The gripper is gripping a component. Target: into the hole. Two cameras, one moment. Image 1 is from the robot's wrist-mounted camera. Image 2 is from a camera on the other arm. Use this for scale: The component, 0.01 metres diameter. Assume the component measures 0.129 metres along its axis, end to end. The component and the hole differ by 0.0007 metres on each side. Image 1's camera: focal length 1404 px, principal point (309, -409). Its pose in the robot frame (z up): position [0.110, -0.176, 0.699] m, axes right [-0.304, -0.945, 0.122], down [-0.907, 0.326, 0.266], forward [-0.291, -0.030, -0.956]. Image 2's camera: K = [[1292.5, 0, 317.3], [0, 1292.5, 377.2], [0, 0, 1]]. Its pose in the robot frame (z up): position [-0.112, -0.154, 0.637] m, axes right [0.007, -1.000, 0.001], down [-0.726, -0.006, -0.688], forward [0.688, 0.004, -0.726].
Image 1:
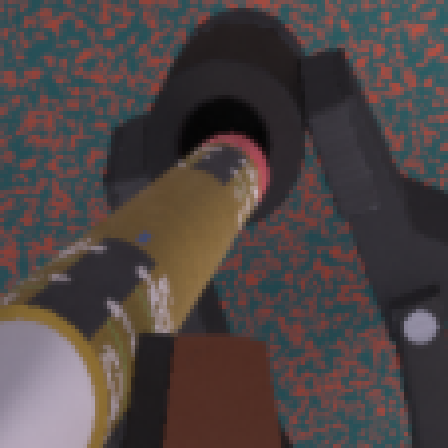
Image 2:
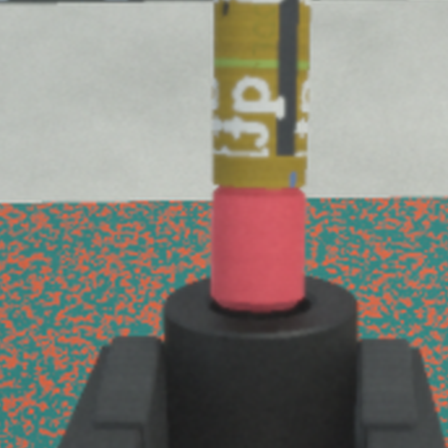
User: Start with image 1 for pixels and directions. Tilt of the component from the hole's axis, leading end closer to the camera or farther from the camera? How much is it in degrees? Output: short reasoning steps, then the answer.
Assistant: If it were straight, the component would be seen about 16° from end-on
It's seen about 8° from end-on
Its back end leans 16 - 8 = 8° closer to the camera, so its leading end points farther from the camera
Answer: 8 degrees farther

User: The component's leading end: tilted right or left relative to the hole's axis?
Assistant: Right

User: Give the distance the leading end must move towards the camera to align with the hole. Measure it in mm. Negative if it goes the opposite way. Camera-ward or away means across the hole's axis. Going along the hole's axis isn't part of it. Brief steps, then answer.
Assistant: Image 1: leading end at (230, 173), hole at (223, 144)
Image 2: leading end at (256, 304), hole at (260, 300)
Let g be the gap along the axis, d the offset away from image 1's camera, and s the offset to the right in image 1
s ≈ 1.8 mm
In image 1 it looks 3.2 mm out along the axis: 0.25 g + 0.97 d - 0.02 s = 3.2
In image 2 it looks -0.4 mm out along the axis: 0.95 g - 0.26 d - 0.2 s = -0.4
Solving: g = 0.8 mm, d = 3.1 mm
Answer: 3.1

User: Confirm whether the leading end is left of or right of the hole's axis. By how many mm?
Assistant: 1.8 mm right
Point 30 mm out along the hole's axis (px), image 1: (203, 215)
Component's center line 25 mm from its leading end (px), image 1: (208, 197)
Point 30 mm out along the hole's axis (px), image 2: (256, 23)
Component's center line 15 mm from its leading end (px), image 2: (259, 164)
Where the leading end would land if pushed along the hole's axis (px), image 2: (256, 311)
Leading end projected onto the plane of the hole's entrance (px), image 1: (230, 172)

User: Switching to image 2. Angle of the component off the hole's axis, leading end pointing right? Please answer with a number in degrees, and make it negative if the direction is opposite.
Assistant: -2

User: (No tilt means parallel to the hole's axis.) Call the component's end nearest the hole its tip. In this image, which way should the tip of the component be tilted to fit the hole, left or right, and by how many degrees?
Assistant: Right, 2 degrees
